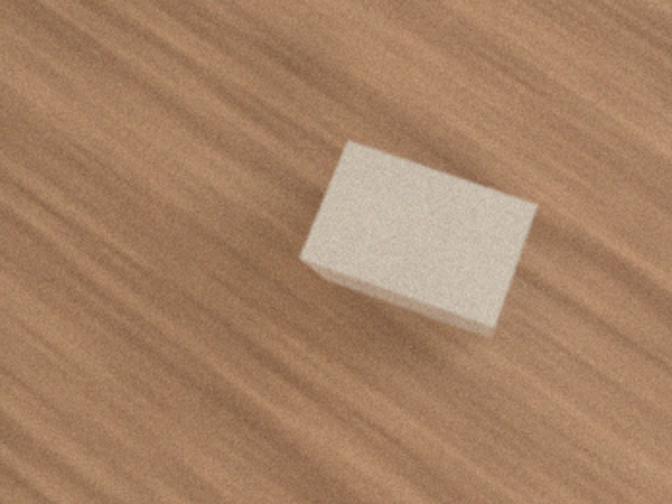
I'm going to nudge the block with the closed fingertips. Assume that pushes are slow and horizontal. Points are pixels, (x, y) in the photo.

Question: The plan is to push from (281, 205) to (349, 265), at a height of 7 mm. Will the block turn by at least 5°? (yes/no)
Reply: yes
